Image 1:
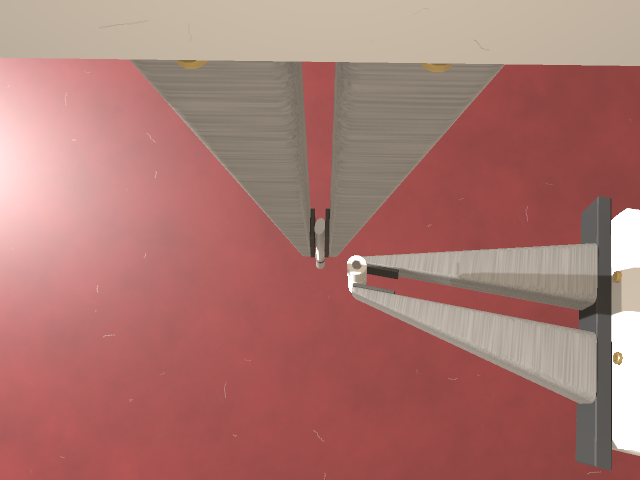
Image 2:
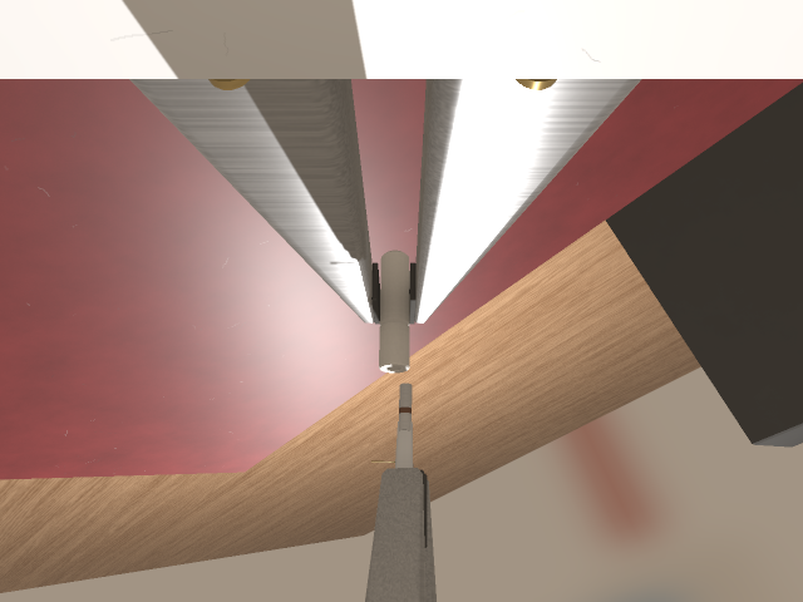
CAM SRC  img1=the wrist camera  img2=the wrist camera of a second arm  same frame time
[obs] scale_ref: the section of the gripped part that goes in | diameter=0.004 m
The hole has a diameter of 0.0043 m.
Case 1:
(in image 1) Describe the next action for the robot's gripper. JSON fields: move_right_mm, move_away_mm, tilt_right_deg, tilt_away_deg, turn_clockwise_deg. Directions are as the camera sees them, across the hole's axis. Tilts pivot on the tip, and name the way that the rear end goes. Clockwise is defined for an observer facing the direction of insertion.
{"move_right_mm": 16.3, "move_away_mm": -2.2, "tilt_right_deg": -5, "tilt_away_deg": 0, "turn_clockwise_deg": 0}
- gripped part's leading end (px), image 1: x=320, y=264
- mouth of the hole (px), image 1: x=356, y=264
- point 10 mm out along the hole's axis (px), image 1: x=356, y=257
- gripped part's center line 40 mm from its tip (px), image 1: x=320, y=229
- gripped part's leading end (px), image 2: x=405, y=385
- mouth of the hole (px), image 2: x=394, y=368
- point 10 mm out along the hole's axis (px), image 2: x=394, y=402
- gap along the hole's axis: 0.3 mm
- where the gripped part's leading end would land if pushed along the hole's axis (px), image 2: x=405, y=384
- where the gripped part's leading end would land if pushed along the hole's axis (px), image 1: x=320, y=265
